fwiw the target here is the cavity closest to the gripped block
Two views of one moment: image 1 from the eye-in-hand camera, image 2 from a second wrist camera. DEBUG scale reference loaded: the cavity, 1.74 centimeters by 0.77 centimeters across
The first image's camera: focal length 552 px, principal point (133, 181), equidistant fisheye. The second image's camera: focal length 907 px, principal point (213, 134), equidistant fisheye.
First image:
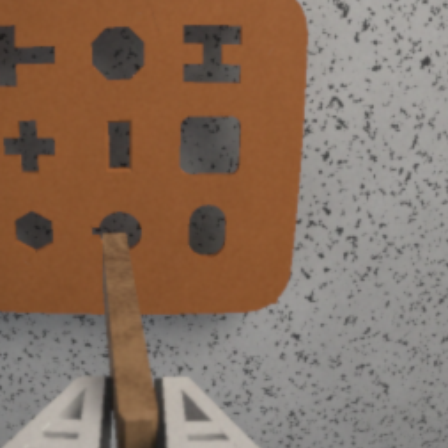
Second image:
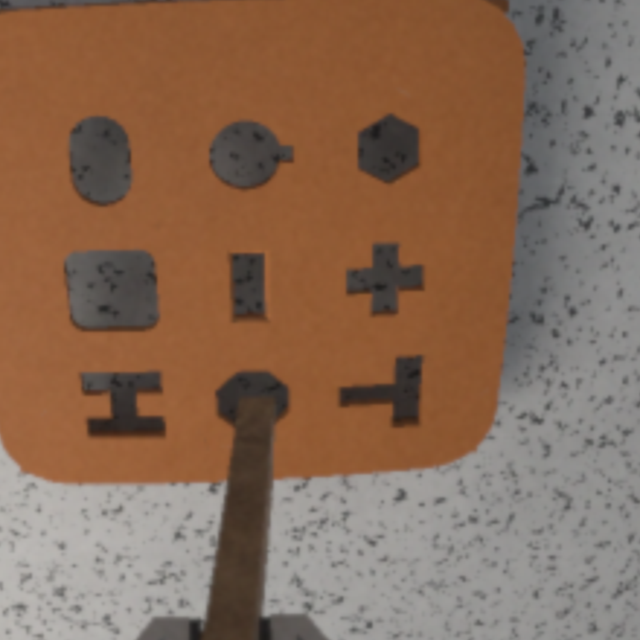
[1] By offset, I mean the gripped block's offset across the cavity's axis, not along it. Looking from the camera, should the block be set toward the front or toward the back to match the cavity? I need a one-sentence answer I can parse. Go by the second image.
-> It should be set toward the back.

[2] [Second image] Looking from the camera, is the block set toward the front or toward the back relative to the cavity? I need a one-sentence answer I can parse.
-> It is set toward the front.

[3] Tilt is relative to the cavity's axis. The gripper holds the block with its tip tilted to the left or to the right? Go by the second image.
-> The tip is tilted to the right.

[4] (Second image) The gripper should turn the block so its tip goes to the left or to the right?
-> So the tip goes to the left.

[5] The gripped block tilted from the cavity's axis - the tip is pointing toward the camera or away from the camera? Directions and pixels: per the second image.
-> Away

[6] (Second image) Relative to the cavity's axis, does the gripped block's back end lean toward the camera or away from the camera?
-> Toward

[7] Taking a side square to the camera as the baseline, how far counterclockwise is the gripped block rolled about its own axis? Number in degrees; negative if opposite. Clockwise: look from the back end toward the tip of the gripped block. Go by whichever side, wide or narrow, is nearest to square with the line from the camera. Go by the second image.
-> 5.3
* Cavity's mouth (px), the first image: (118, 146)
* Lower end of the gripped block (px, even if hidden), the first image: (113, 260)
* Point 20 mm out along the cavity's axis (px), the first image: (116, 160)
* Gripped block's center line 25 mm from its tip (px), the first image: (121, 319)
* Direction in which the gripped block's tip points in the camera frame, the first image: [-0.09, -0.35, 0.93]
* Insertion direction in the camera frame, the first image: [0.01, -0.29, 0.96]
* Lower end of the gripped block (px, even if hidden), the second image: (257, 434)
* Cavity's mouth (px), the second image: (249, 287)
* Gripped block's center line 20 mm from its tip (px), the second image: (249, 505)
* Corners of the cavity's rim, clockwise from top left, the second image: (232, 255), (264, 253), (266, 317), (234, 319)
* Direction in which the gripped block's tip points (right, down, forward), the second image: [0.10, -0.22, 0.97]
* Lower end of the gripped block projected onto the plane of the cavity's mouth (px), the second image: (242, 248)
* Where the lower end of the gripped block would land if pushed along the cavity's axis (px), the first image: (122, 174)
